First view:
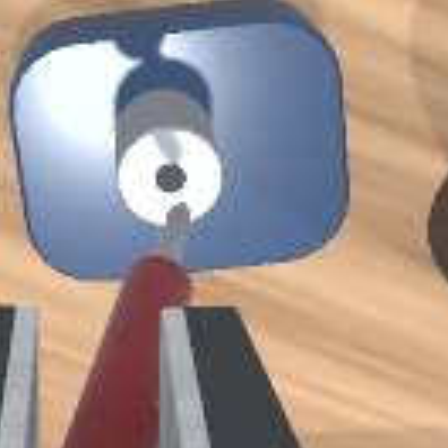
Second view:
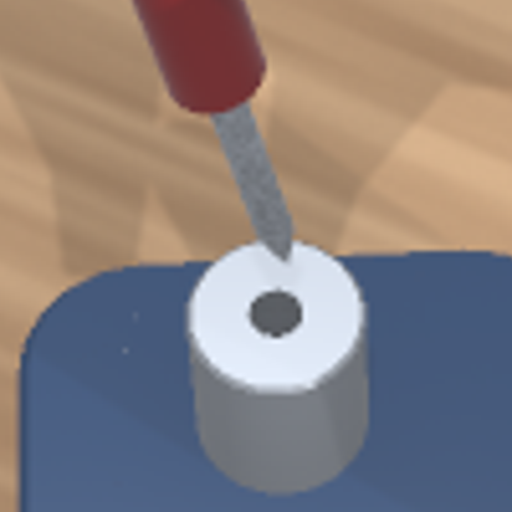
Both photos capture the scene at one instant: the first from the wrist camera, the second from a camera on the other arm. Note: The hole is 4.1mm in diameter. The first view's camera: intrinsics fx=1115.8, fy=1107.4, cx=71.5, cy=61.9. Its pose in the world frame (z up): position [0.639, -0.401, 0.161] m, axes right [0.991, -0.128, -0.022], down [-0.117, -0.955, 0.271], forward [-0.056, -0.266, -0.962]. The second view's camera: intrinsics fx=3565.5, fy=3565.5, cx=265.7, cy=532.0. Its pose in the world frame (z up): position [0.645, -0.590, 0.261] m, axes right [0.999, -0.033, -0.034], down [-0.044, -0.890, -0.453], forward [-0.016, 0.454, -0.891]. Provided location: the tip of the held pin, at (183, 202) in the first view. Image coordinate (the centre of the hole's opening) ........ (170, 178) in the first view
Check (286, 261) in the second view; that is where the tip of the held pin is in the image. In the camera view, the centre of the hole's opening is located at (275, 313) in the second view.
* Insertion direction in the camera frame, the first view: [0.02, -0.27, 0.96]
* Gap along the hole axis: 7.6 mm
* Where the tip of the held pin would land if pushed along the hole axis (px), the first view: (178, 178)
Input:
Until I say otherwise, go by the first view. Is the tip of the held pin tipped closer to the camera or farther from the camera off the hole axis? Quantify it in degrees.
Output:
Farther, 3 deg
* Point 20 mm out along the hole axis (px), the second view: (266, 168)
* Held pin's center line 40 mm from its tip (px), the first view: (133, 373)
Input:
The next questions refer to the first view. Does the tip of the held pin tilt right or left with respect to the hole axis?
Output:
Right
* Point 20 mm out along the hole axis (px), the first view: (181, 246)
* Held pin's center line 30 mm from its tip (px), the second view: (193, 14)
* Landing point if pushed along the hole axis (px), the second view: (289, 314)
